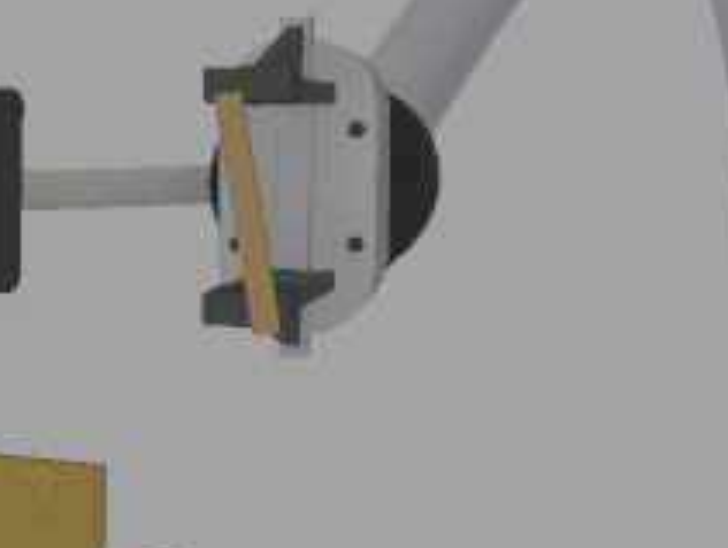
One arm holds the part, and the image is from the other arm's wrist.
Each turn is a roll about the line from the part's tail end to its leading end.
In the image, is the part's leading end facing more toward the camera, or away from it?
toward
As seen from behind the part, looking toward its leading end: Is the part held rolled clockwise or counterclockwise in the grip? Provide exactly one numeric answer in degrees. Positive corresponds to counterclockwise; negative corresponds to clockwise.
-10
